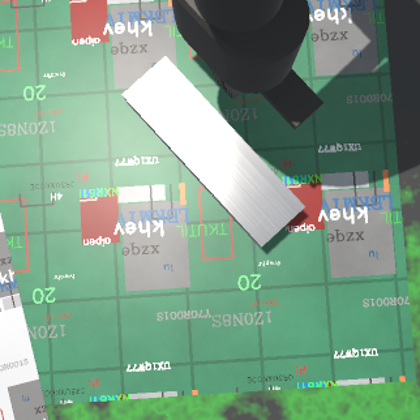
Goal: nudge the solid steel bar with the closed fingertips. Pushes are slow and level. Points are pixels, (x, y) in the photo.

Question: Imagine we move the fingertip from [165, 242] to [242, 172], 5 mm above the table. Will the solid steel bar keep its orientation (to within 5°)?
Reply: No
